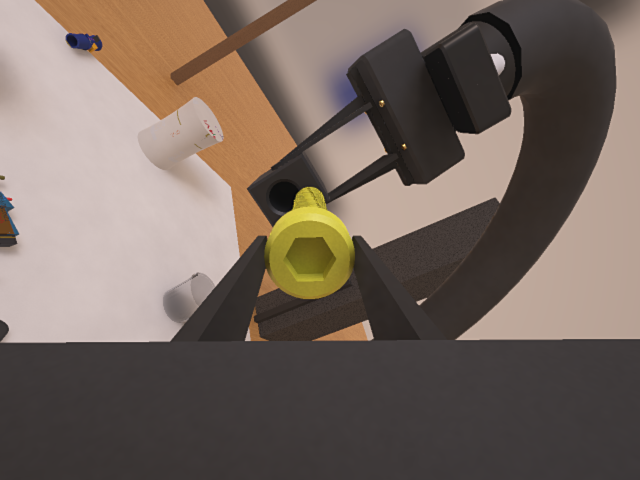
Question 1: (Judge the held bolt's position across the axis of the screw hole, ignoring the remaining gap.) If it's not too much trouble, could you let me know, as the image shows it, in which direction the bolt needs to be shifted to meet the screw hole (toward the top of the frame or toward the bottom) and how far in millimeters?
Toward the top of the frame, 2.0 mm
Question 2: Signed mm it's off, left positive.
-16.9 mm
